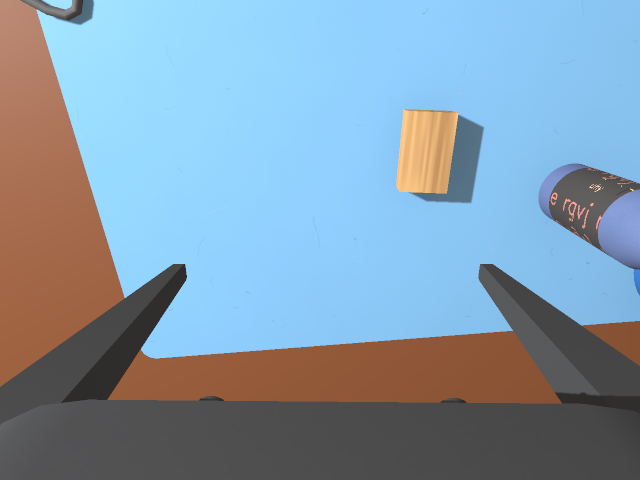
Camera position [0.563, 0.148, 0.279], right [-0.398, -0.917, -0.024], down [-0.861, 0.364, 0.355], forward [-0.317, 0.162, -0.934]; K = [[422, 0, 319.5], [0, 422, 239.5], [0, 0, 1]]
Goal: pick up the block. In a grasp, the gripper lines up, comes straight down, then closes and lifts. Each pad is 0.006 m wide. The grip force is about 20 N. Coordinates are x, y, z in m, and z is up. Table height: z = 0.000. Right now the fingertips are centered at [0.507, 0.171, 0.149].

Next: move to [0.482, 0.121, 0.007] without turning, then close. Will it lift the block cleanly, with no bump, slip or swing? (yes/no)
yes

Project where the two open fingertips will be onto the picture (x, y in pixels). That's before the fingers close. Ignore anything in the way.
[341, 184] and [494, 183]

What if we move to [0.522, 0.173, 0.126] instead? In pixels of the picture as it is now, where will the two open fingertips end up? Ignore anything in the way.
[182, 214] and [443, 213]
